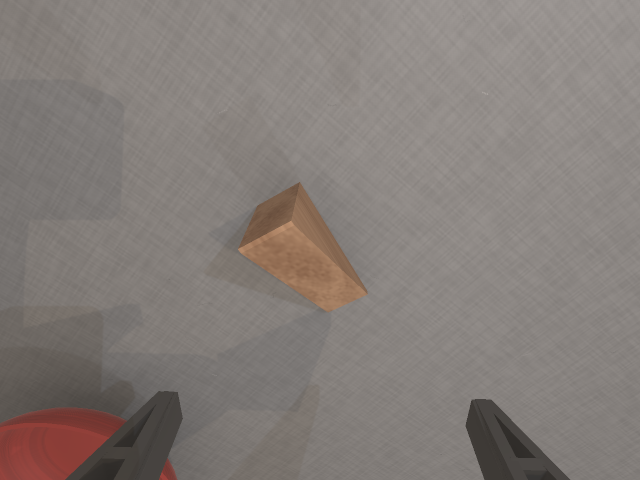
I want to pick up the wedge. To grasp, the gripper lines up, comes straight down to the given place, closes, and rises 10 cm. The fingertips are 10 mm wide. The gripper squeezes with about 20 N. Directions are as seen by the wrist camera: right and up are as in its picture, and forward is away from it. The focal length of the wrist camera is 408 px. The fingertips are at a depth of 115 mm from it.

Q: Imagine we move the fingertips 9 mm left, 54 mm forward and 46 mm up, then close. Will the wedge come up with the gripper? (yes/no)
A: yes

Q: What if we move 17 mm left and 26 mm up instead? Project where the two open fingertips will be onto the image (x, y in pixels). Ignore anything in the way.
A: (121, 312) and (407, 318)
